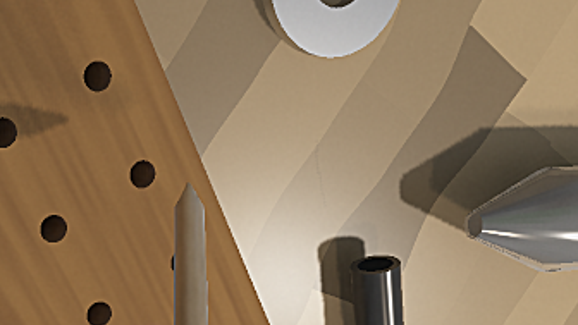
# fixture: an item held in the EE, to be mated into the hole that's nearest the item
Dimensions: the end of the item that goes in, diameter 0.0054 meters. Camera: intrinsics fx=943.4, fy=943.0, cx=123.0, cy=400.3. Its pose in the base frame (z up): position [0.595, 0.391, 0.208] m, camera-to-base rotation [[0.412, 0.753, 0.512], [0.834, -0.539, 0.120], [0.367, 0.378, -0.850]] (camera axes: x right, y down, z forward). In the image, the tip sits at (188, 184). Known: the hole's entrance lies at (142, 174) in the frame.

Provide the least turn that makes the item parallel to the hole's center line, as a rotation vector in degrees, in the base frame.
[-31, -11, 0]
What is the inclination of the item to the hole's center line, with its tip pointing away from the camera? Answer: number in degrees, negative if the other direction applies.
12
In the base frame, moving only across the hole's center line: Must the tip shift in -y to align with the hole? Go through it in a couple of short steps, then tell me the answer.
Move down in the image ≈ 1.8 mm, along [0.63, -0.78, 0.00]
Move away from the camera ≈ 0.1 mm, along [0.78, 0.63, 0.00]
y: 1.8 × -0.78 + 0.1 × 0.63 = -1.3 mm
=> yes
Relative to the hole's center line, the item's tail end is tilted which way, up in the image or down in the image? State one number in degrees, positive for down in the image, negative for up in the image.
31
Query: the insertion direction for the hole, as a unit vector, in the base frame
[0.00, 0.00, -1.00]
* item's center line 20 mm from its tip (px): (189, 251)
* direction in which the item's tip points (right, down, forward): [0.04, -0.73, 0.68]
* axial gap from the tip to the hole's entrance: 20.7 mm
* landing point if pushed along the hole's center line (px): (145, 165)
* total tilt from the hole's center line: 33°
